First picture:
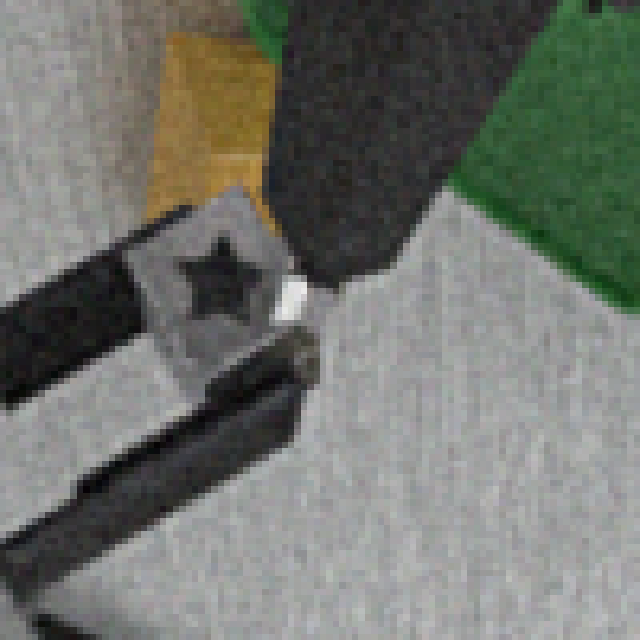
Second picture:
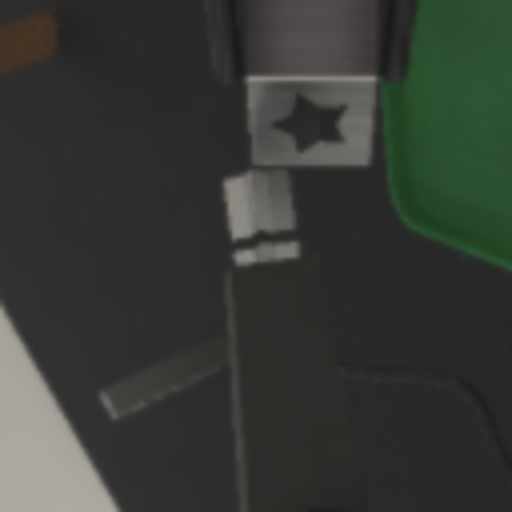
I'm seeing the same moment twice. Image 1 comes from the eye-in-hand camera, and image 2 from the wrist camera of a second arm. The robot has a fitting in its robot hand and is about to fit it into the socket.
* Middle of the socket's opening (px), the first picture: (221, 282)
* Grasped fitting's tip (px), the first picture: (298, 303)
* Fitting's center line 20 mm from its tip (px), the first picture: (338, 198)
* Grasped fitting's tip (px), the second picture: (257, 176)
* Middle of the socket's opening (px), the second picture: (311, 124)
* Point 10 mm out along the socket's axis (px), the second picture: (311, 182)
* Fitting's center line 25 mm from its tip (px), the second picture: (279, 336)
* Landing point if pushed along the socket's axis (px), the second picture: (257, 155)
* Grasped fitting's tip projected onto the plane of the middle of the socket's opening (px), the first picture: (299, 313)
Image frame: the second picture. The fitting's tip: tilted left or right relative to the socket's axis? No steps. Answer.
Left
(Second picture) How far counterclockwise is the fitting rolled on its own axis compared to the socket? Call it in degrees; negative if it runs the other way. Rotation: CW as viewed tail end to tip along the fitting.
-7
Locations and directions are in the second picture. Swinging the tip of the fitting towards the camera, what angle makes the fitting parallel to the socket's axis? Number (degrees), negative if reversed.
-24
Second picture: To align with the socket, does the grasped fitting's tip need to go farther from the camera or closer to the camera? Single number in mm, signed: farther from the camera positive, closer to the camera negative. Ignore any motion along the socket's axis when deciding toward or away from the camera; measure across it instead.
-7.4
